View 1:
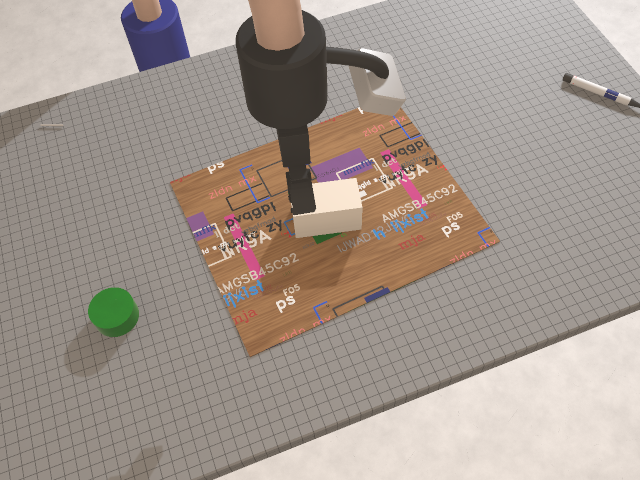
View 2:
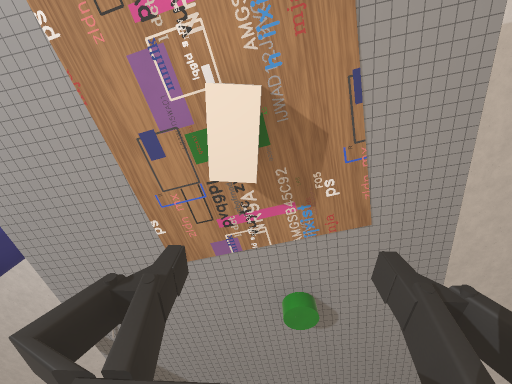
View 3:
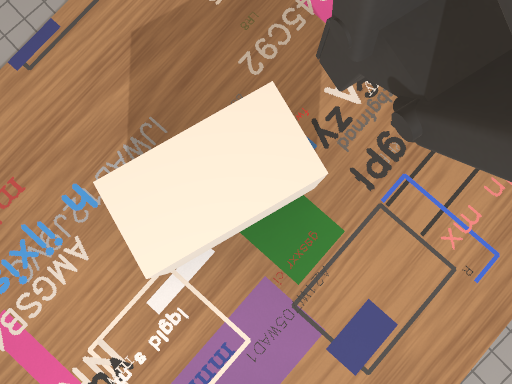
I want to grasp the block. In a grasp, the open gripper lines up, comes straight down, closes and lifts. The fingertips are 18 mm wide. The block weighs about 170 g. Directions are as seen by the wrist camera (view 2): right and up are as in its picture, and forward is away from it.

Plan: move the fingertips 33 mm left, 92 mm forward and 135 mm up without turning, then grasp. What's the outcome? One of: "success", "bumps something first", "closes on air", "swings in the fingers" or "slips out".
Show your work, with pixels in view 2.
Open fingertips: (181, 80) and (284, 81)
Their height above the table: 22 mm
Way in: clear.
The fingers overlap it by 28 mm from their tips.
Width at the pads: 44 mm
Once gripped, the pads press on it head-on.
Weight: about 170 g
Center of mass: (236, 132), 41 mm horizontally from the middle of where it's gripped
The pads can hold that.
Answer: success

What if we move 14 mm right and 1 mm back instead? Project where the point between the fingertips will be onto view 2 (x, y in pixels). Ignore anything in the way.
(307, 262)

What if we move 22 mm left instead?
(236, 262)

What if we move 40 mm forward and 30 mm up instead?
(273, 199)
